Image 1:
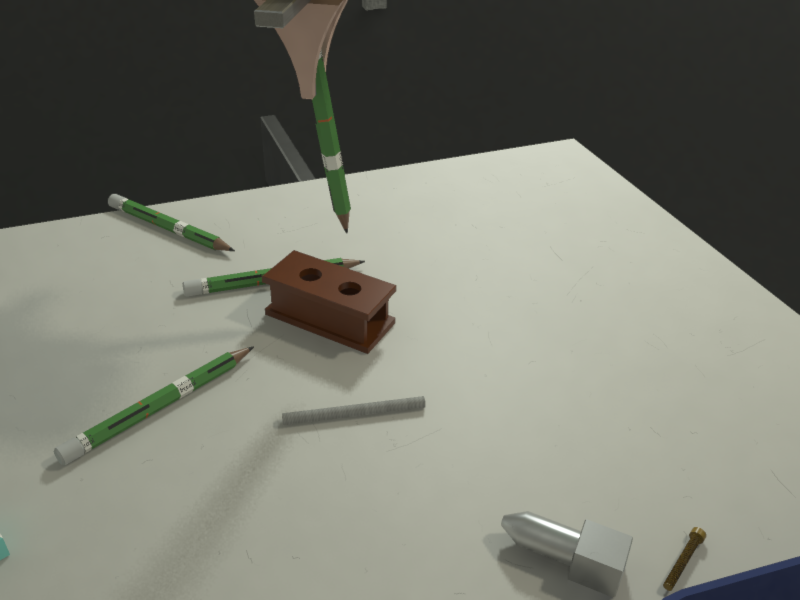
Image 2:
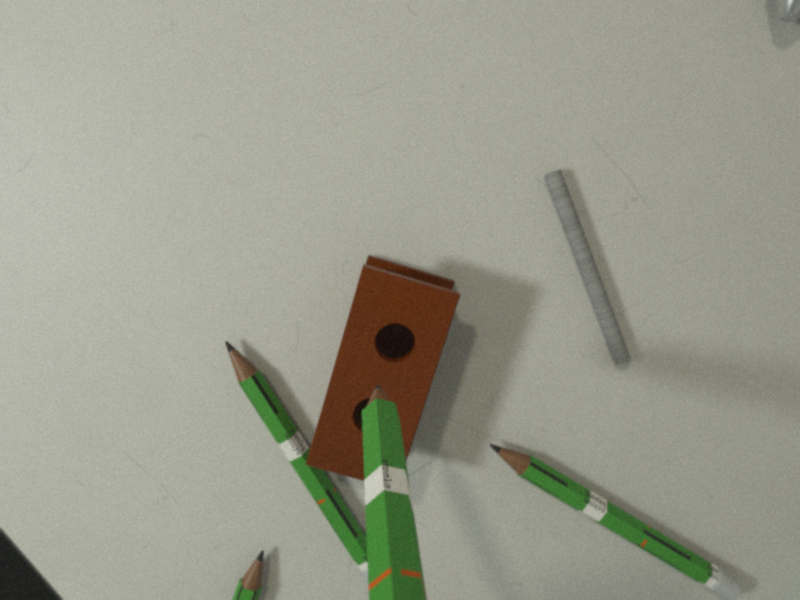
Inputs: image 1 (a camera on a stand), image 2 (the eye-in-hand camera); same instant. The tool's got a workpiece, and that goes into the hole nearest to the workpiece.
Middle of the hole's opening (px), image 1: (349, 288)
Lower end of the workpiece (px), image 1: (346, 233)
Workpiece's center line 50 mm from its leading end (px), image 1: (330, 147)
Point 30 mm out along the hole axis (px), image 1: (349, 241)
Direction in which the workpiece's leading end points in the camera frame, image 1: [0.11, 0.75, 0.65]
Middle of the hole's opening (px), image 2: (394, 342)
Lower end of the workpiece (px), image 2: (378, 386)
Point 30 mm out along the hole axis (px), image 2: (392, 374)
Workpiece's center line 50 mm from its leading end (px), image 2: (390, 519)
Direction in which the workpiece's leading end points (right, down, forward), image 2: [-0.08, -0.32, 0.94]
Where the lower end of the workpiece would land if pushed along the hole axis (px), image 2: (383, 350)
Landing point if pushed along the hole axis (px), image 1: (347, 284)
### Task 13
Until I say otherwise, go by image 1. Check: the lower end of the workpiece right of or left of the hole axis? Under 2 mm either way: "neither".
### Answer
neither
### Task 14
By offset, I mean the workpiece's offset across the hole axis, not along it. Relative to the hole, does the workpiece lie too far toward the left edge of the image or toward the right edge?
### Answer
It lies too far toward the left edge.
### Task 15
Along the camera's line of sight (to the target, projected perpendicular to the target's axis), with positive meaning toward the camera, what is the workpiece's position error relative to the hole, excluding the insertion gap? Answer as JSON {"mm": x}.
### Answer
{"mm": -4.0}
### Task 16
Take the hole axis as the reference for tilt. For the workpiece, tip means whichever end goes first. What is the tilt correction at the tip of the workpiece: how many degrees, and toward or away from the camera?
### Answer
3.2° toward the camera
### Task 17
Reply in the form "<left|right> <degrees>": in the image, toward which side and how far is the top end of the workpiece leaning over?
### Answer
left 8.6
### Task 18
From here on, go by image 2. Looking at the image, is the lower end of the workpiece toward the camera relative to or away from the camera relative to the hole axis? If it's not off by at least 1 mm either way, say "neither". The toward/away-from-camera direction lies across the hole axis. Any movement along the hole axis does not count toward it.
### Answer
Away
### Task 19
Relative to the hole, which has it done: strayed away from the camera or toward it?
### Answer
away
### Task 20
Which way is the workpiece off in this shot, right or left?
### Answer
It's off to the left.
